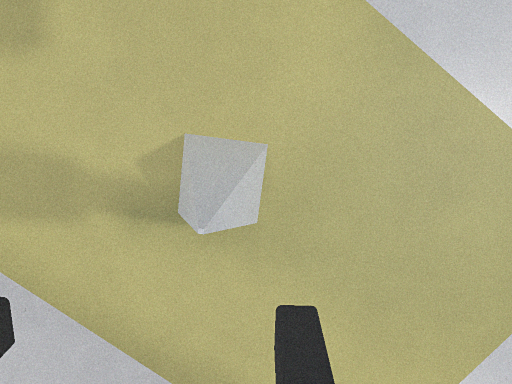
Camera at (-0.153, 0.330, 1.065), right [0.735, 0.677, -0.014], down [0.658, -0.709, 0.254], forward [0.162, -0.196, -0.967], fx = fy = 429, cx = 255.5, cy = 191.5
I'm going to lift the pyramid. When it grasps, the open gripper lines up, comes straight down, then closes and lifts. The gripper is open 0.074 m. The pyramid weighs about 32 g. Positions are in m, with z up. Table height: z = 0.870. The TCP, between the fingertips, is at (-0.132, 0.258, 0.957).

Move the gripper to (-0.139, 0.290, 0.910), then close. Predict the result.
It's held firmly, and lifts cleanly.

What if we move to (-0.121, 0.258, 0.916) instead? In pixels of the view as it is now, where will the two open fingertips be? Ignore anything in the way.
(98, 279) and (293, 285)
